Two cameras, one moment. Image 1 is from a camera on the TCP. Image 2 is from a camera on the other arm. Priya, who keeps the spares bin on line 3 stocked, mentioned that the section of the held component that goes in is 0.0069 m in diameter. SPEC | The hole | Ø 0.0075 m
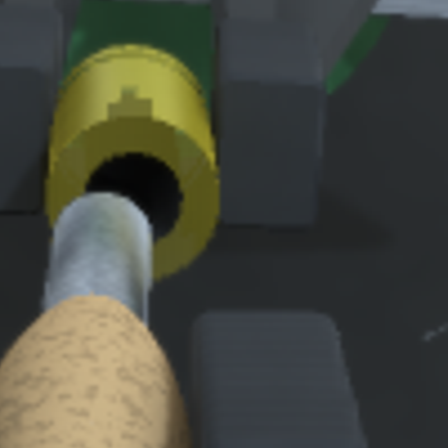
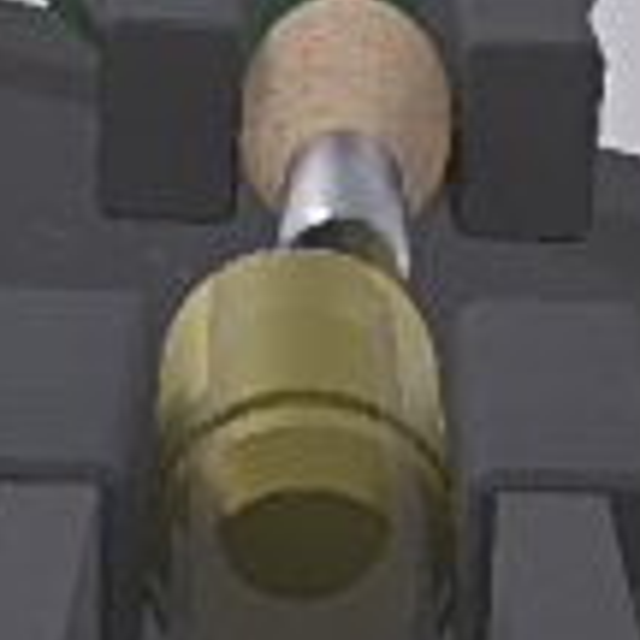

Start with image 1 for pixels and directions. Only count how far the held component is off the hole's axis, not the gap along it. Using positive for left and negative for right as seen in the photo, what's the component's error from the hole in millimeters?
+2.2 mm
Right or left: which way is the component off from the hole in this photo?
It's off to the left.
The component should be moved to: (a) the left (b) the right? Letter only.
b
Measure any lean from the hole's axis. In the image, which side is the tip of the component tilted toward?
Right
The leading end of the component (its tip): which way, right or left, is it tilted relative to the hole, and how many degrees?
Right, 2°
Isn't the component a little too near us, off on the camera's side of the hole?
Yes
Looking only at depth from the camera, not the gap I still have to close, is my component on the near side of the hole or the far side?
It's on the near side.
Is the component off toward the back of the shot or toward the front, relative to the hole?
Toward the front
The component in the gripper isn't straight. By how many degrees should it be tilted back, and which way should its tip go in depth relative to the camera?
4°, tip away from the camera
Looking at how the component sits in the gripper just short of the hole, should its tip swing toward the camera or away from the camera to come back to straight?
Its tip should swing 4° away from the camera.
